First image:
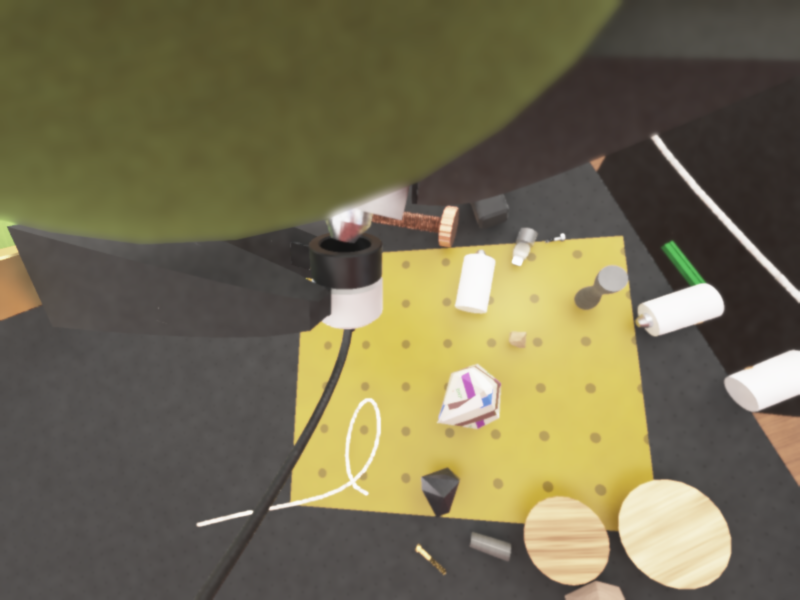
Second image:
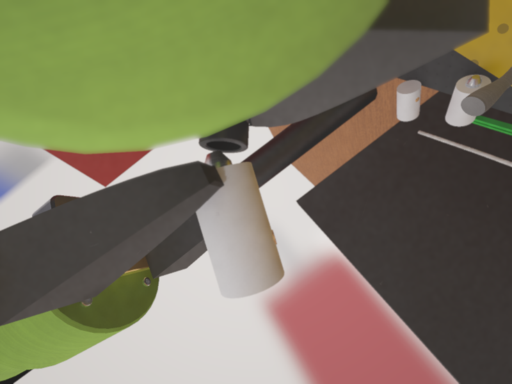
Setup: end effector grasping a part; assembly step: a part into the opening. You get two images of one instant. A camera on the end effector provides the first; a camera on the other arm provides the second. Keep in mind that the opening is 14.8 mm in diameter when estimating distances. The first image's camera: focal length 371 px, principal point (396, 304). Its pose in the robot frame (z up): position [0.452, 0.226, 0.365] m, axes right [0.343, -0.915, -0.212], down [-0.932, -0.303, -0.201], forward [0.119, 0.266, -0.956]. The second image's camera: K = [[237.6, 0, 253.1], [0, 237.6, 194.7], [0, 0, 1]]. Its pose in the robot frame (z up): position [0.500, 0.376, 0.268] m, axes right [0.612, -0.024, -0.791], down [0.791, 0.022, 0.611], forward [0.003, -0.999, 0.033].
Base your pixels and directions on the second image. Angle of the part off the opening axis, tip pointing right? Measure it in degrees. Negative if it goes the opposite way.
-19.9
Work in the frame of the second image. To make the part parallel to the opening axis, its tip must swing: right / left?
Right
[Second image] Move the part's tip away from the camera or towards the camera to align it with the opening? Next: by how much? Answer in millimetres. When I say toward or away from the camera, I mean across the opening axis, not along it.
Towards, 2.5 mm
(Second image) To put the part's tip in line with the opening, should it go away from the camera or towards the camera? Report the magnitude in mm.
Towards, 2.5 mm
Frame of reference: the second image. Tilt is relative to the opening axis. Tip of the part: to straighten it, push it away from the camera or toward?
Away
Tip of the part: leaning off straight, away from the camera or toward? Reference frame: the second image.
Toward
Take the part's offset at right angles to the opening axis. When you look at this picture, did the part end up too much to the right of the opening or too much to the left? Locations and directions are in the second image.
left
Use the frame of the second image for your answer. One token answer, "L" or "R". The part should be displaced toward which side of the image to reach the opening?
R
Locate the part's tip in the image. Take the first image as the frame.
(342, 239)
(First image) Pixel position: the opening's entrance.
(345, 242)
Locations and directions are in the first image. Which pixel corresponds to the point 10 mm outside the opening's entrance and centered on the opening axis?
(344, 208)
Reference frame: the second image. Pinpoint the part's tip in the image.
(213, 153)
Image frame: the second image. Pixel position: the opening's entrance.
(223, 146)
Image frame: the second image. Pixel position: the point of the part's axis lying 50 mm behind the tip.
(247, 262)
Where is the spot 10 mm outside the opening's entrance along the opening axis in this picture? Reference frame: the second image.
(222, 169)
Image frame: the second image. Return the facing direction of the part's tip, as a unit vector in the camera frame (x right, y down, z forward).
[-0.29, -0.96, 0.00]
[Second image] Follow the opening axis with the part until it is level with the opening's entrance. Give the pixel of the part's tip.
(214, 147)
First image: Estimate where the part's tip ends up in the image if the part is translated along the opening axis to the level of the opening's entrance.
(343, 248)
